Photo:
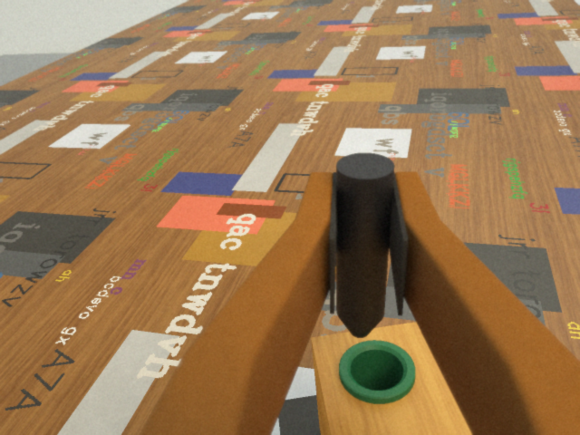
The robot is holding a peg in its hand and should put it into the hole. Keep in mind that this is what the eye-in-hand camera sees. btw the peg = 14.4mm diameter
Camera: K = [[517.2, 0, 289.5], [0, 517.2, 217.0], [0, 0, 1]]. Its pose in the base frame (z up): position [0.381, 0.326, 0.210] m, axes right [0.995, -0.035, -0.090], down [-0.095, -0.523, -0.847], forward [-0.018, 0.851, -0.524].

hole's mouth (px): [376, 366]
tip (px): [359, 331]
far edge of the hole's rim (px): [376, 347]
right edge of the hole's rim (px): [403, 367]
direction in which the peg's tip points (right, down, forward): [0.05, 0.84, 0.54]
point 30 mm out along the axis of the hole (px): [376, 296]
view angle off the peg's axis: 45°
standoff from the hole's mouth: 15.9 mm
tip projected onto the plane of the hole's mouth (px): [360, 367]
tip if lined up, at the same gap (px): [376, 331]

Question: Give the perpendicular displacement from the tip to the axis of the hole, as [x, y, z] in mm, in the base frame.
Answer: [5.2, -0.5, 0.0]

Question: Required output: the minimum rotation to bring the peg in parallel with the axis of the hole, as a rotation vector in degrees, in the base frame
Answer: [-1, -2, 0]

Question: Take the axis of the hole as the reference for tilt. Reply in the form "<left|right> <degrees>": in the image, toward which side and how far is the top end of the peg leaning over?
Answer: right 2

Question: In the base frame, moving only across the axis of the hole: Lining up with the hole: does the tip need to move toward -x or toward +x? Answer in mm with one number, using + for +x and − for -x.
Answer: 5.2

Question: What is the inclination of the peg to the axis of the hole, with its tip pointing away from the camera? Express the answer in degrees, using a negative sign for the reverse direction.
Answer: 1
